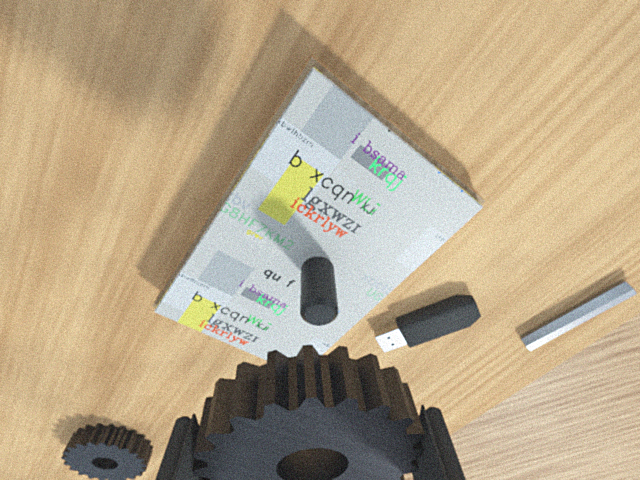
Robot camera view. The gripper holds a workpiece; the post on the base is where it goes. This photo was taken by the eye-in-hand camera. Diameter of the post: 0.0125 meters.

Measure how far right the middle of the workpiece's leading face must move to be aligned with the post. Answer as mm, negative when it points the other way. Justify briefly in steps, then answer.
Leading end at [309, 414], post at [319, 315]
Gap along the axis ≈ 34.1 mm
Pushed straight on, it lands at [308, 312]
Its miss has a component of 10.7 px left
Scale that way ≈ 3.16 px/mm
Offset = 10.7 / 3.16 = 3.4 mm
Answer: 3.4
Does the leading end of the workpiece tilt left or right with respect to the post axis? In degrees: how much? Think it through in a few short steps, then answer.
Leading end at [309, 414]
10 mm back along its center line: [312, 459]
If it were straight, that would be at [309, 459]
The difference has a component of 2.4 px right
At about 4.72 px/mm, that's 2.4 / 4.72 = 0.5 mm
Its rear end leans asin(0.5 / 10) = 3° that way, so its leading end points left
Answer: 3° left
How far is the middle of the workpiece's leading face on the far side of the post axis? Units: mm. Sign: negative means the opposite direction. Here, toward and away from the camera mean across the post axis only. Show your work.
Leading end at [309, 414], post at [319, 315]
Gap along the axis ≈ 34.1 mm
Pushed straight on, it lands at [308, 312]
Its miss has a component of 3.2 px closer to the camera
Scale that way ≈ 2.29 px/mm
Offset = 3.2 / 2.29 = 1.4 mm
Answer: -1.4
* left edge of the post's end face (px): [304, 315]
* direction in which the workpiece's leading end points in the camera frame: [-0.08, -0.55, 0.83]
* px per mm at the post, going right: 3.1
